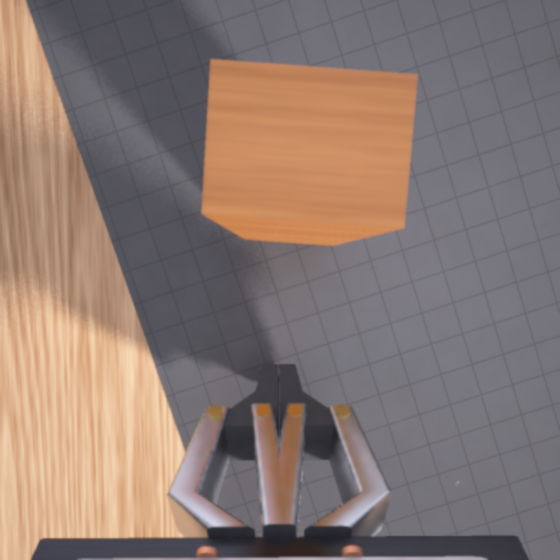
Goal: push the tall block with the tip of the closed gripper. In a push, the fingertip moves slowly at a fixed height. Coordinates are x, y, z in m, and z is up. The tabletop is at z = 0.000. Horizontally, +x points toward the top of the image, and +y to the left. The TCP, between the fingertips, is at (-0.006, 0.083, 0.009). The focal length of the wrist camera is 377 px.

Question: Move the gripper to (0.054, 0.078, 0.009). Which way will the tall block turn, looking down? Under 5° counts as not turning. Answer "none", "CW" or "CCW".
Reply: none

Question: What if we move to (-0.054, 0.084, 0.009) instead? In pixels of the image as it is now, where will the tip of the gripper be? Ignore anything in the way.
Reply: (275, 499)
